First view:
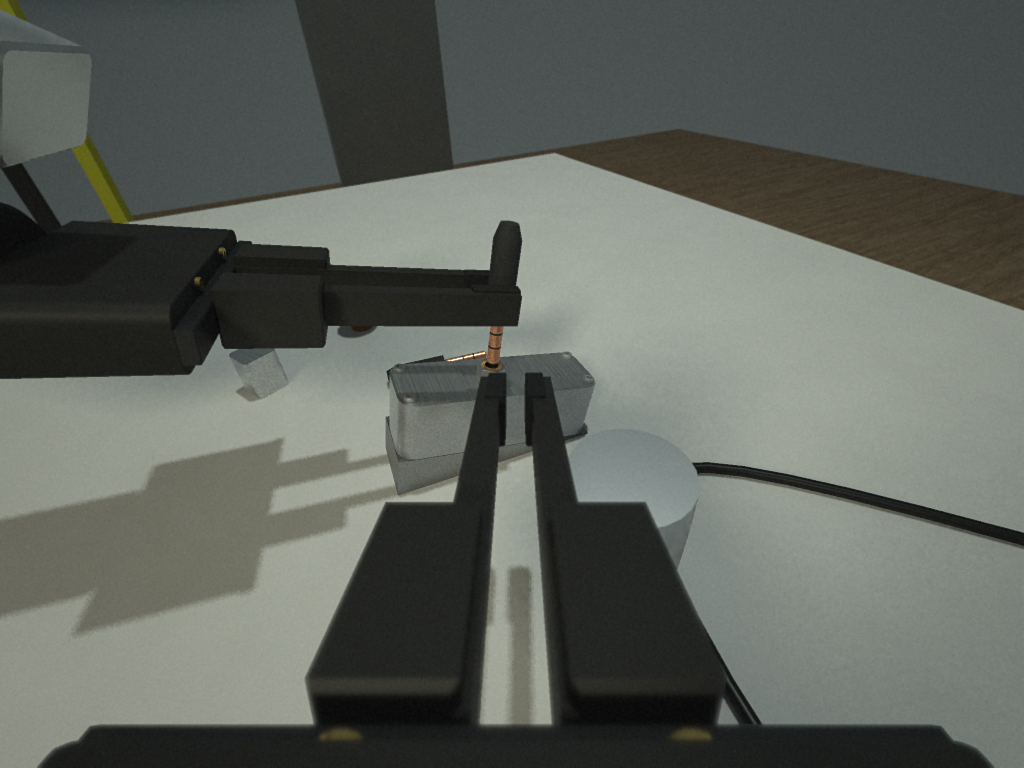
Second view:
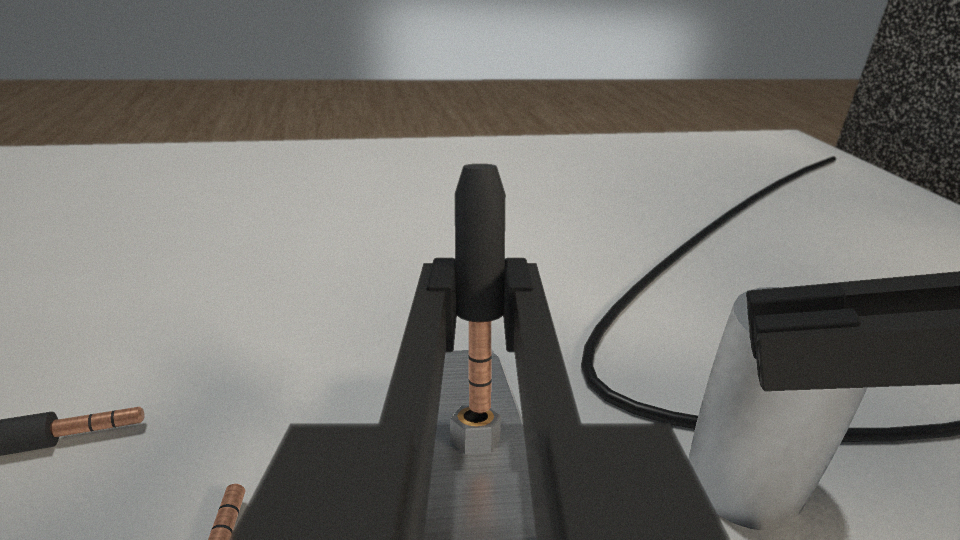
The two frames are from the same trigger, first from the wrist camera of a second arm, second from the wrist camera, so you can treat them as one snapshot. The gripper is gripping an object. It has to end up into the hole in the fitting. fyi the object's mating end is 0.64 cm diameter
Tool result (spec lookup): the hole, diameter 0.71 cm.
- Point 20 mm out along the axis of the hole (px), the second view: [477, 353]
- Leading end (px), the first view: [492, 362]
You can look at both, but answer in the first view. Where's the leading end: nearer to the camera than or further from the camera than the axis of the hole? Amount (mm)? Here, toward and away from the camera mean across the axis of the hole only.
Nearer, 1.1 mm
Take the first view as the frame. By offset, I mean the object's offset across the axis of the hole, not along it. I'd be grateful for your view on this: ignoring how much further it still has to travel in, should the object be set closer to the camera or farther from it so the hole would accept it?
farther
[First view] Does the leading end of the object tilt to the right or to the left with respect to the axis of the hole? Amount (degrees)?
Right, 1.2°
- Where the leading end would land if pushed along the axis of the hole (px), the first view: [492, 366]
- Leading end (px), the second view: [480, 409]
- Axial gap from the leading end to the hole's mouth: 2.4 mm
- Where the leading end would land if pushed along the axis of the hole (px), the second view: [479, 416]
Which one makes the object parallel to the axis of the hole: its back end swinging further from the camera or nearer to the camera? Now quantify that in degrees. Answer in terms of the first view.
Nearer, 0.9°
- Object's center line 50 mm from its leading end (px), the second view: [480, 241]
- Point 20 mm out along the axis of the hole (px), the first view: [496, 330]
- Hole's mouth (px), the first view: [491, 364]
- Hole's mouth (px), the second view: [475, 416]
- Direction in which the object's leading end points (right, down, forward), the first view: [-0.13, 0.84, 0.53]
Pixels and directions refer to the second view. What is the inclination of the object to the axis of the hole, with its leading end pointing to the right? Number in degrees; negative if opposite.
1.2
